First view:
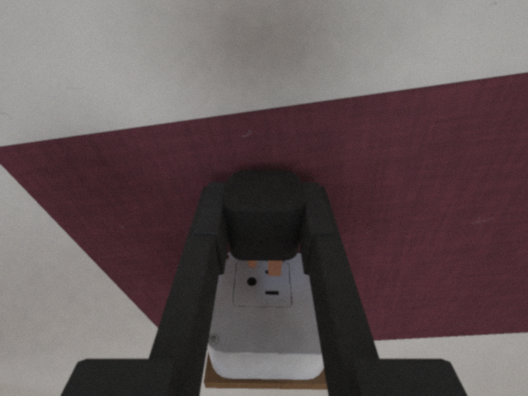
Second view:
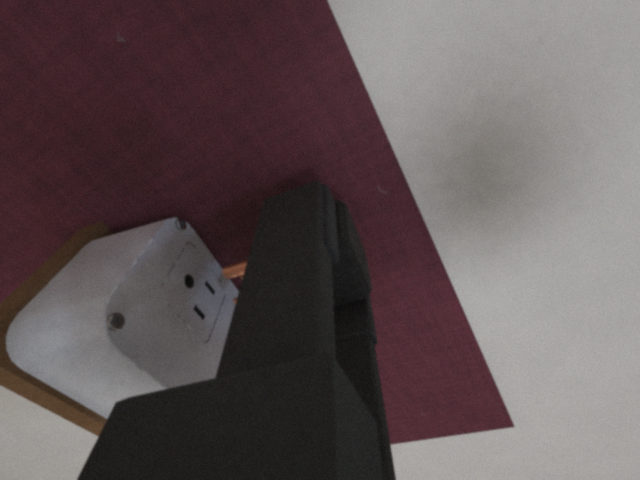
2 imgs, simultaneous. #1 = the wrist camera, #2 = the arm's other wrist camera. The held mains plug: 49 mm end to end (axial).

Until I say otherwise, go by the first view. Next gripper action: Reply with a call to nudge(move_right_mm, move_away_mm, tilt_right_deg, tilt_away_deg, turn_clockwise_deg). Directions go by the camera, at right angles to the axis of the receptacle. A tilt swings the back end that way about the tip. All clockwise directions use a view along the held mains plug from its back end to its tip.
nudge(-0.1, -0.2, 3, -3, 0)
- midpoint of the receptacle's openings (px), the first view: [262, 281]
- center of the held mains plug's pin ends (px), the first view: [264, 264]
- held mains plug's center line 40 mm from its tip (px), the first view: [264, 204]
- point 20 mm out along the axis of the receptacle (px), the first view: [264, 260]
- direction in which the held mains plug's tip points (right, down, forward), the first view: [0.00, 0.79, 0.61]
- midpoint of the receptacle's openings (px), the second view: [197, 291]
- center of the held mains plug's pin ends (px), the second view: [233, 283]
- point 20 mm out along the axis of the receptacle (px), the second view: [243, 281]
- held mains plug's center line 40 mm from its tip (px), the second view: [332, 254]
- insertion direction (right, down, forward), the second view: [-0.94, 0.22, 0.24]
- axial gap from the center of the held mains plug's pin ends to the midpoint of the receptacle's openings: 16 mm
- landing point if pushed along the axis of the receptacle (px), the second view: [198, 291]
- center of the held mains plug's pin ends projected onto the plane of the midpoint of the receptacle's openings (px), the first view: [262, 281]
